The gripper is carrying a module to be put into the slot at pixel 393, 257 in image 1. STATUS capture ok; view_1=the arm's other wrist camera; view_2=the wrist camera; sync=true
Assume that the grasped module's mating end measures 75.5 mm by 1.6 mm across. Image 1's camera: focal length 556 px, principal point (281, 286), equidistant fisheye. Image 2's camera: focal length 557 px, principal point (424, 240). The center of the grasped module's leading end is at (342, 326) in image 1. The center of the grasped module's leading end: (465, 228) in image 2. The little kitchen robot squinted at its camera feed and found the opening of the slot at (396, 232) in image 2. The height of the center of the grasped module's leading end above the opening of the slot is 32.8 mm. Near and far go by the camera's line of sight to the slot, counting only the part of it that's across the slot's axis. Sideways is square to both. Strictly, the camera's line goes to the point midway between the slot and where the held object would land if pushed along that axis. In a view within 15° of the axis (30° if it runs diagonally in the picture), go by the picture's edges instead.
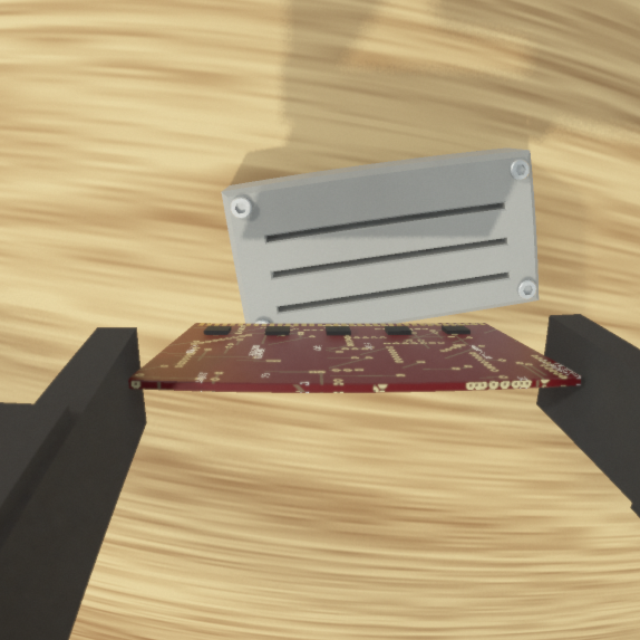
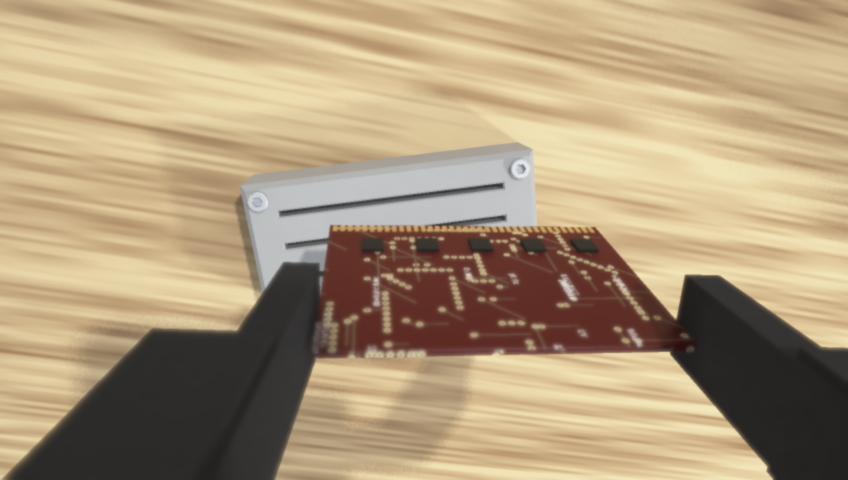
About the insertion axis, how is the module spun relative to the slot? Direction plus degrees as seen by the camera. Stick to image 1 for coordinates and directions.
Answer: CW 8°

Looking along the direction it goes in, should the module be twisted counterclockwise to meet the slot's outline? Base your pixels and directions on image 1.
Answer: Yes.

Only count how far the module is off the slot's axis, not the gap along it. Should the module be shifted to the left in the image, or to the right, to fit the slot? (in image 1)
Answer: It should be shifted to the right.

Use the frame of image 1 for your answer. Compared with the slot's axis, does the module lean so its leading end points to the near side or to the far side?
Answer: far side

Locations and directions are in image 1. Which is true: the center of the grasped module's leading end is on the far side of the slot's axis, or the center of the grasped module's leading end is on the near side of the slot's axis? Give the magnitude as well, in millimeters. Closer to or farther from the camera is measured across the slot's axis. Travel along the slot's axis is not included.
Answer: 1.6 mm to the far side

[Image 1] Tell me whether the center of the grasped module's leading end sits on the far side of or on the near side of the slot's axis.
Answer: far side
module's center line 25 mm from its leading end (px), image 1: (349, 346)
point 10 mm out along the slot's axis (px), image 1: (399, 264)
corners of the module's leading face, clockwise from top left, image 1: (201, 322), (478, 322), (478, 328), (202, 328)
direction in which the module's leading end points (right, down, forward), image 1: [0.05, -0.10, 0.99]
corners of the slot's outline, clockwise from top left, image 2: (288, 243), (501, 216), (502, 221), (289, 249)
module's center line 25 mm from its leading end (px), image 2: (482, 272)
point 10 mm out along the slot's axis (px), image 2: (397, 240)
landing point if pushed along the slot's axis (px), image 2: (451, 202)
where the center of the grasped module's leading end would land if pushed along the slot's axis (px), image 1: (334, 291)

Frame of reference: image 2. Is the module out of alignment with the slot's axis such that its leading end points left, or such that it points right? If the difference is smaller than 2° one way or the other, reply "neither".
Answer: neither

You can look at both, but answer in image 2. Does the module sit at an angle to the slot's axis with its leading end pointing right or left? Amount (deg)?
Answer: 1° left

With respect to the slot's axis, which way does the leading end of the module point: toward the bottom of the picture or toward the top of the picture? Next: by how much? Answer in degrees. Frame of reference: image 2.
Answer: 10° up
